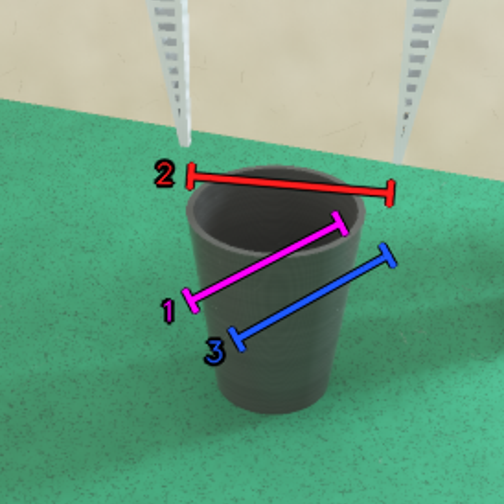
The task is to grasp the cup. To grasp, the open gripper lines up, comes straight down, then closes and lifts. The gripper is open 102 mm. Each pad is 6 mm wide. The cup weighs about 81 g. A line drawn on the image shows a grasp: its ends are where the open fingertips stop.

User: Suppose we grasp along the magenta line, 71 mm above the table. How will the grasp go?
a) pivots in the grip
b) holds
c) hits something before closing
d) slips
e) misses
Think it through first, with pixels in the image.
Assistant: Open fingertips: (190, 300) and (340, 223)
Way in: clear.
The fingers overlap it by 32 mm from their tips.
Width at the pads: 83 mm
Once gripped, the pads press on it head-on.
Weight: about 81 g
Center of mass: (274, 302), 5 mm horizontally from the middle of where it's gripped
The pads can hold that.
Answer: b
